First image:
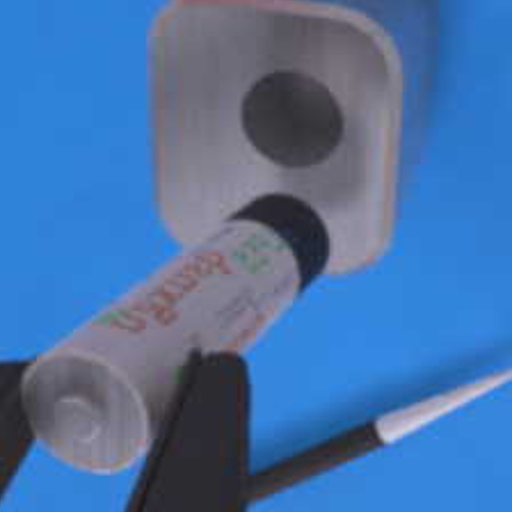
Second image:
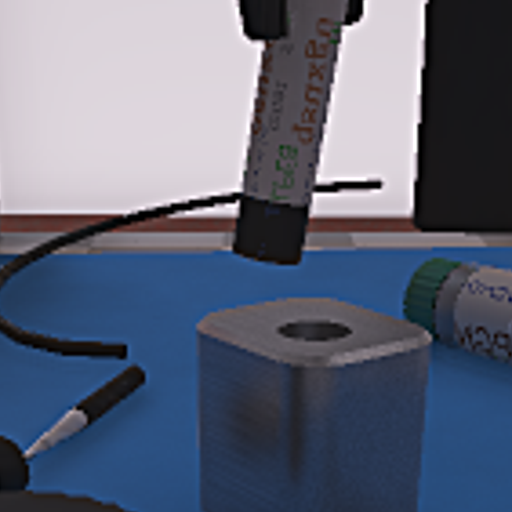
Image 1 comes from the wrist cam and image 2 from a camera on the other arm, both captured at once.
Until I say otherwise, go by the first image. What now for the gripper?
Swing the gripped cell's tail end 9 degrees right and 4 degrees down in the image, pivoting on its tip. Shift the gripped cell 0.6 mm left and 13.6 mm up in the image. Then push it straight in.
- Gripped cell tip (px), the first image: (284,239)
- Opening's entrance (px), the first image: (292,120)
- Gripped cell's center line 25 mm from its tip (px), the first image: (200,311)
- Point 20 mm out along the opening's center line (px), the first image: (254,171)
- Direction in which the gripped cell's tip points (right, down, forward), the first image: [0.21, -0.36, 0.91]
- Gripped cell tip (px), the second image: (266,257)
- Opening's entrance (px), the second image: (314,330)
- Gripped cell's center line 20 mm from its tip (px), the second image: (283,152)
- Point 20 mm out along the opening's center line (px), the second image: (317,227)
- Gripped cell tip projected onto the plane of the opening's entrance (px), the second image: (265,318)
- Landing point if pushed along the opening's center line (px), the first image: (304,205)
